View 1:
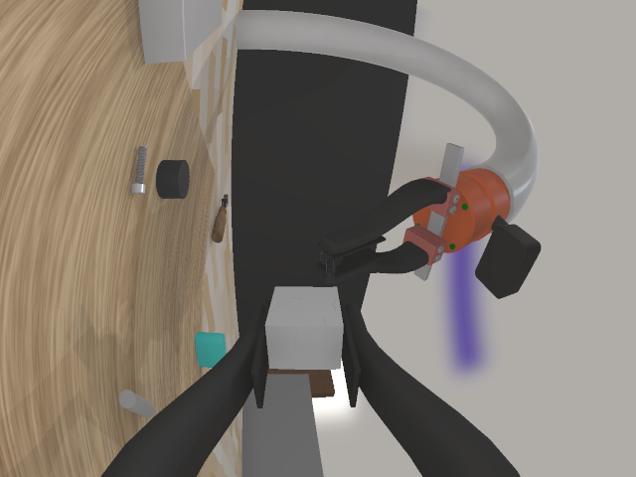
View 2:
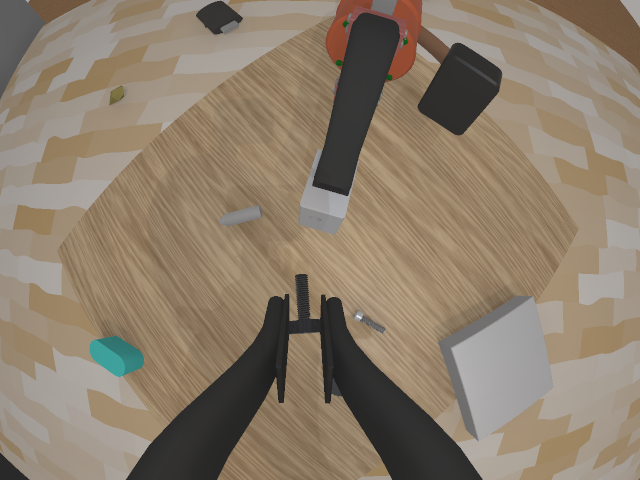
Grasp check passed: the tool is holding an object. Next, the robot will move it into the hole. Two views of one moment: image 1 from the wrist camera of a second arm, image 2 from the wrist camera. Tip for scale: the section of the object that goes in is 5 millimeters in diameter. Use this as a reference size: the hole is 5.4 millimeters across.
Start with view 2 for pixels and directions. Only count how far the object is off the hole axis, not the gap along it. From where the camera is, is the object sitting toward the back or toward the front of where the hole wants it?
front
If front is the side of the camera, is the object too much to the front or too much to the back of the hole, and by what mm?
Too much to the front, 8.3 mm.
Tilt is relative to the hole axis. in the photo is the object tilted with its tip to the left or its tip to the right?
left
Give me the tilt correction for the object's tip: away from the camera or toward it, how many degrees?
Toward the camera, 5.9°
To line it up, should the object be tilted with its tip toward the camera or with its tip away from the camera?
Tilt it 5.9° with its tip toward the camera.
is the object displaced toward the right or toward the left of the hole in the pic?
toward the right
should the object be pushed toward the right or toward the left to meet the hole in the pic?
toward the left
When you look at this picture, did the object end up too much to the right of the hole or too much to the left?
right
